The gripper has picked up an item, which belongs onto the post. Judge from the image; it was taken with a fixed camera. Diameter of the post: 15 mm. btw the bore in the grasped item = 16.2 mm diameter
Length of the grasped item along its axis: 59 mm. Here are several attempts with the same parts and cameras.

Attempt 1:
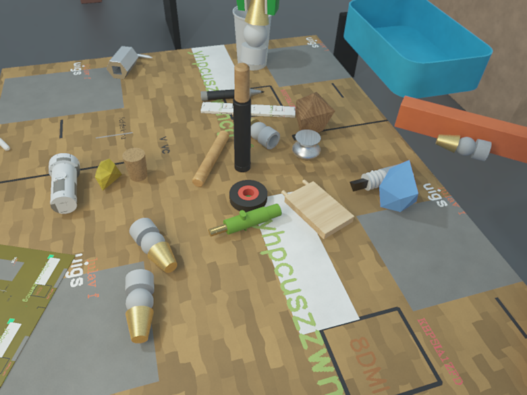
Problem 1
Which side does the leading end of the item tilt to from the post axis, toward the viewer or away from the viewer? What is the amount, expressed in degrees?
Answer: toward, 10°
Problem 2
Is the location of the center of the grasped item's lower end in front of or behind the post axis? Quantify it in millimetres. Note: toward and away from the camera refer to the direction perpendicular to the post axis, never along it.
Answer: behind, 4.4 mm
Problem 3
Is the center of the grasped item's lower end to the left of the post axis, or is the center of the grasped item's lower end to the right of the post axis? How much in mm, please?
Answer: right, 10.2 mm

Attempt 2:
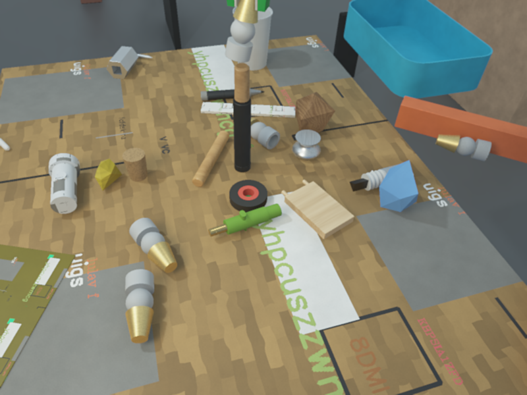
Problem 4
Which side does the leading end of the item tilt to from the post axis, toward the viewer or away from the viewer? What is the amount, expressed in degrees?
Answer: toward, 7°
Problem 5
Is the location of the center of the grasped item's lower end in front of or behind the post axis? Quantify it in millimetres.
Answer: behind, 0.7 mm
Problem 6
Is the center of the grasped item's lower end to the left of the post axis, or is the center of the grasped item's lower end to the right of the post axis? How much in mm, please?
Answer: left, 4.3 mm

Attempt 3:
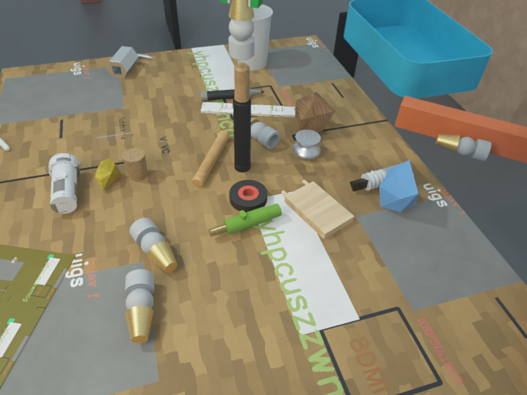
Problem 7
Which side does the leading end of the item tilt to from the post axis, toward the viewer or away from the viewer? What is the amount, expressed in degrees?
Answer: 0°
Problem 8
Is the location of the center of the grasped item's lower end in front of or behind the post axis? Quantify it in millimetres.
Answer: 0.0 mm
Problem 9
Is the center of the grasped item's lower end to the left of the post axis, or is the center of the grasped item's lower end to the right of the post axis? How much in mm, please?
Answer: 0.0 mm

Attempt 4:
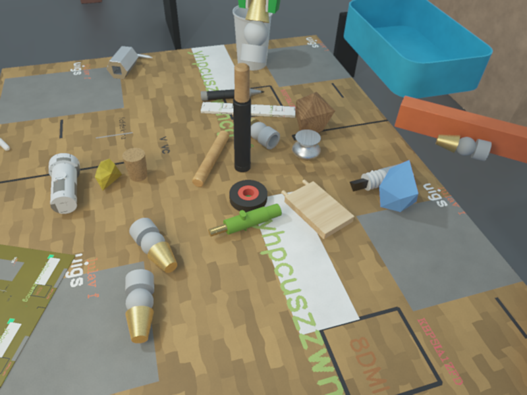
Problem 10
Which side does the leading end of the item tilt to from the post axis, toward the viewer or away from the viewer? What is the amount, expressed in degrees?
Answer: toward, 26°
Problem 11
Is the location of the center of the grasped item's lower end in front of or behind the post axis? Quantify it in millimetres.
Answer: in front, 2.2 mm
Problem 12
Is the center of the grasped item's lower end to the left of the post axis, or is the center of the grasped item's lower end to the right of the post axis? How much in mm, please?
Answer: right, 10.3 mm

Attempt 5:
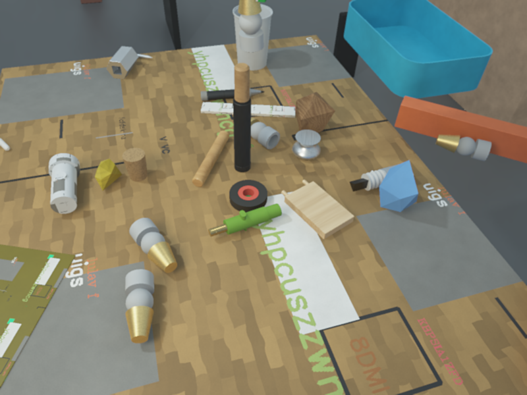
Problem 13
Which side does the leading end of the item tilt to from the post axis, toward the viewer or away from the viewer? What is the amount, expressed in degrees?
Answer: toward, 1°
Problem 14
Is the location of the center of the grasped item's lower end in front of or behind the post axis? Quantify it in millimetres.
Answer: behind, 31.4 mm
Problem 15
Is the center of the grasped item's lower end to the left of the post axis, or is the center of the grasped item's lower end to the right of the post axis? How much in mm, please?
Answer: right, 9.7 mm

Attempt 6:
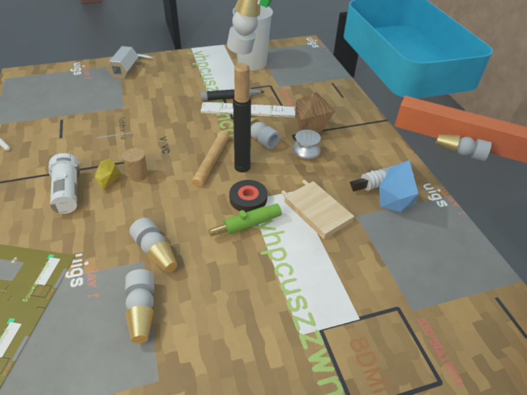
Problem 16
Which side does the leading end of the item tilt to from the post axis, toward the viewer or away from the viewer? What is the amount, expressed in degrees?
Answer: away, 4°
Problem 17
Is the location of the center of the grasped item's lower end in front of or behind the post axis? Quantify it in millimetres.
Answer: behind, 0.6 mm
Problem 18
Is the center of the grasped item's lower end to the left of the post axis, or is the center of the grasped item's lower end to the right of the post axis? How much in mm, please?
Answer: left, 1.9 mm

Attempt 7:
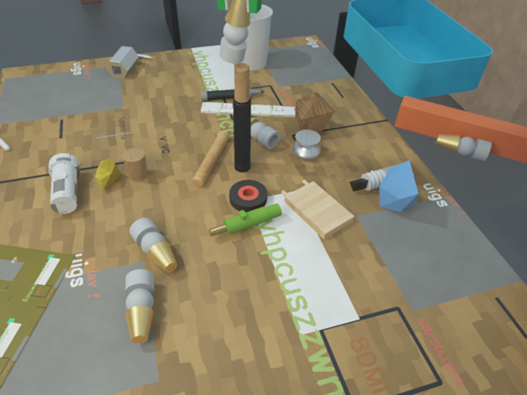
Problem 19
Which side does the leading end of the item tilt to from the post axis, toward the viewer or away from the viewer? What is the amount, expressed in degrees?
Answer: away, 5°
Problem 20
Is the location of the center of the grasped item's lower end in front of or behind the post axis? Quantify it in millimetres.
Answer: behind, 3.9 mm
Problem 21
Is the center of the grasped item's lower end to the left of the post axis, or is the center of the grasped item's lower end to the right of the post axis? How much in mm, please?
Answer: left, 9.5 mm

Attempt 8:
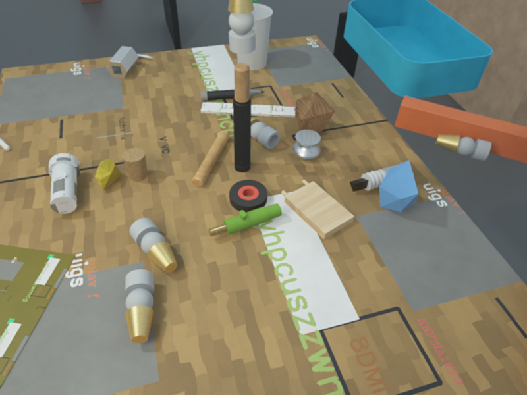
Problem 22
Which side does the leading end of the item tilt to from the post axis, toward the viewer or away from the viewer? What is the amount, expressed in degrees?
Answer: toward, 1°
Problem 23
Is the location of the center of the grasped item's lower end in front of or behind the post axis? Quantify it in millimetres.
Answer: in front, 1.4 mm
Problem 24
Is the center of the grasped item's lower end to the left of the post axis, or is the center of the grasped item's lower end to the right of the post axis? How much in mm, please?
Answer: right, 0.9 mm
